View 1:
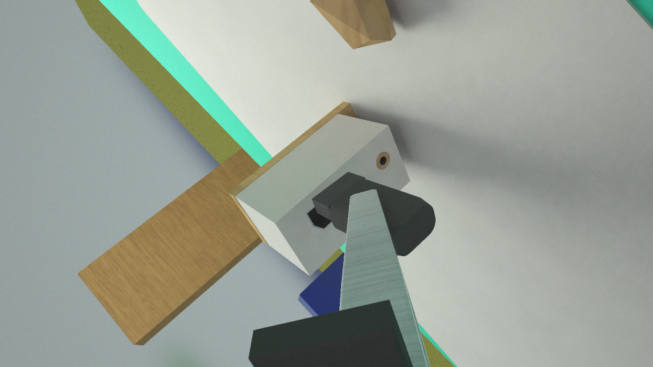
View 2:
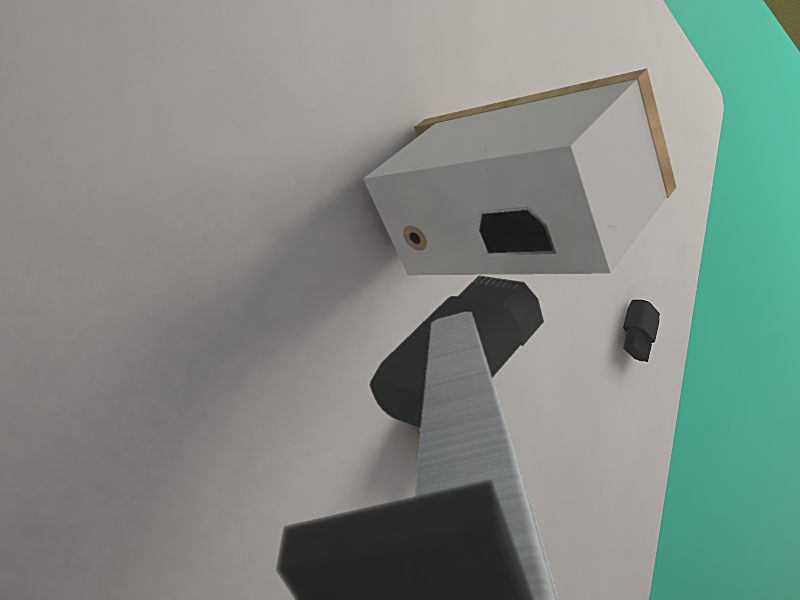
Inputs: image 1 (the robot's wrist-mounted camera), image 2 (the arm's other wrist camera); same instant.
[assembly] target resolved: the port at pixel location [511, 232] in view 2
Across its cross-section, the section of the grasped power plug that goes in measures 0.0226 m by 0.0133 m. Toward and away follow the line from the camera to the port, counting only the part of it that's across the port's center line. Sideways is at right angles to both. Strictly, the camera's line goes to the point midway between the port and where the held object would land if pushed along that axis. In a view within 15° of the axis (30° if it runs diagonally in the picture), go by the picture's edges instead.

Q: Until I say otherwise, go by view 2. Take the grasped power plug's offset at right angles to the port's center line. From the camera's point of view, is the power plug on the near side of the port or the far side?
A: The far side.

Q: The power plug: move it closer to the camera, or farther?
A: Closer

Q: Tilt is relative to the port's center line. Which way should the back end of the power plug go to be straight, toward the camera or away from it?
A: Toward the camera, by 2°.

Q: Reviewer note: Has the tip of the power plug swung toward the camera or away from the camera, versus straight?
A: The tip has swung 2° toward the camera.

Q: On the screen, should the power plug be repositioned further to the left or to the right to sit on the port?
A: It should be repositioned further to the left.

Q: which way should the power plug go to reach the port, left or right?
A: left

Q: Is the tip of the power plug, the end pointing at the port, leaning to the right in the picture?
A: Yes

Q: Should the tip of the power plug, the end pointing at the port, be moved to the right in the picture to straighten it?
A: No

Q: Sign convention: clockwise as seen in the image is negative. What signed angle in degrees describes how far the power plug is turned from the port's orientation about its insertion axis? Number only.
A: -7

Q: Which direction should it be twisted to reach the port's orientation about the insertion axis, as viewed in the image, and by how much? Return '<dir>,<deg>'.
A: counterclockwise,7
